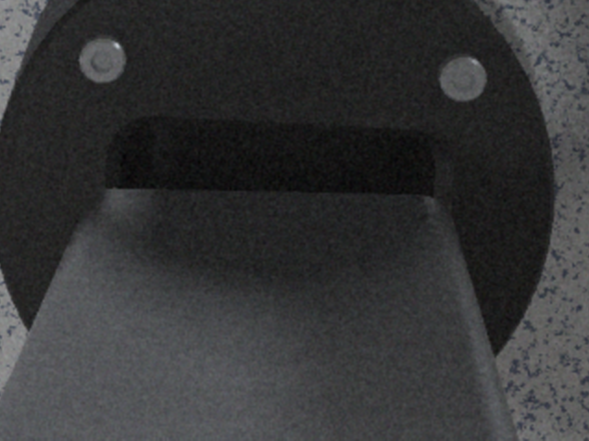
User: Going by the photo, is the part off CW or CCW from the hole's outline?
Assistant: It's off 5° CCW.
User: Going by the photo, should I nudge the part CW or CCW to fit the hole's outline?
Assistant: Nudge it 5° CW.
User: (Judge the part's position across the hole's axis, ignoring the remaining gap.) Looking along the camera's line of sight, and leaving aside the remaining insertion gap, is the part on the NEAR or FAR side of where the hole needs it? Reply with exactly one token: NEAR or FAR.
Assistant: NEAR
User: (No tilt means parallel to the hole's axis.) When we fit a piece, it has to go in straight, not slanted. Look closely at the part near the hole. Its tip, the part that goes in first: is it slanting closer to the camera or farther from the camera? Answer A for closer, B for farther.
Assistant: B
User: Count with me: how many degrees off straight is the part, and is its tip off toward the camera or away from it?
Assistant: 6 degrees, away from the camera.
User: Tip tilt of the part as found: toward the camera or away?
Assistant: As found, the tip is tilted 6° away from the camera.
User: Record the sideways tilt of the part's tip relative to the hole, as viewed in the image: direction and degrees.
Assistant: Right, 5°
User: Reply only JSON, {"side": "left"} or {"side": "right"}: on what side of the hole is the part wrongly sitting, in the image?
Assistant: {"side": "left"}
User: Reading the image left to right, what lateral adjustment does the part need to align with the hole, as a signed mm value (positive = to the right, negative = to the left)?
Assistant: +3 mm
